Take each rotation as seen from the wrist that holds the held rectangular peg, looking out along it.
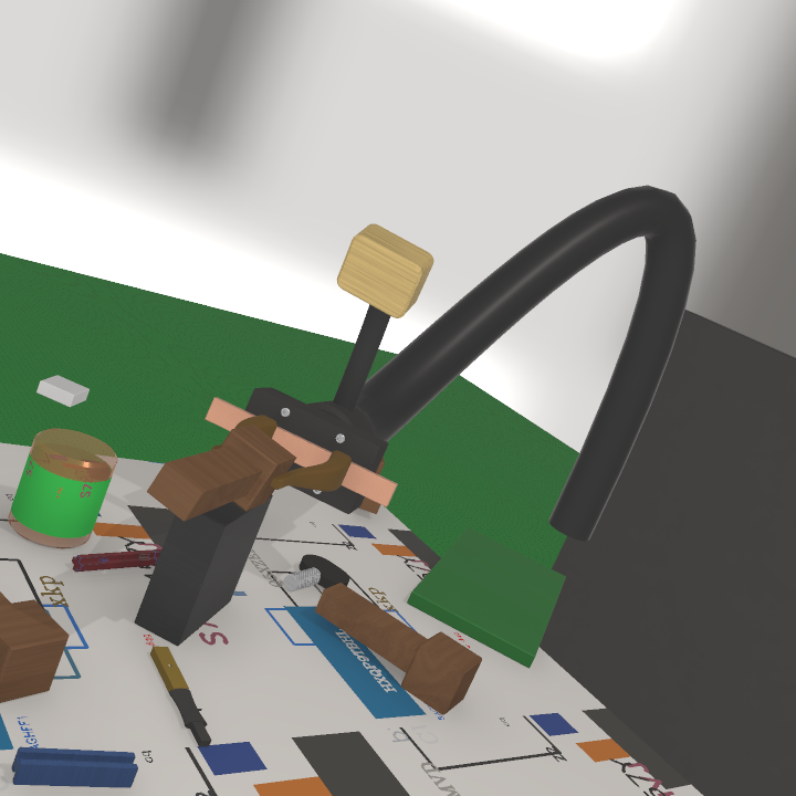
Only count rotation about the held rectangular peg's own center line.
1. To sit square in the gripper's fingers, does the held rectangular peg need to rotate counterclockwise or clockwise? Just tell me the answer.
clockwise
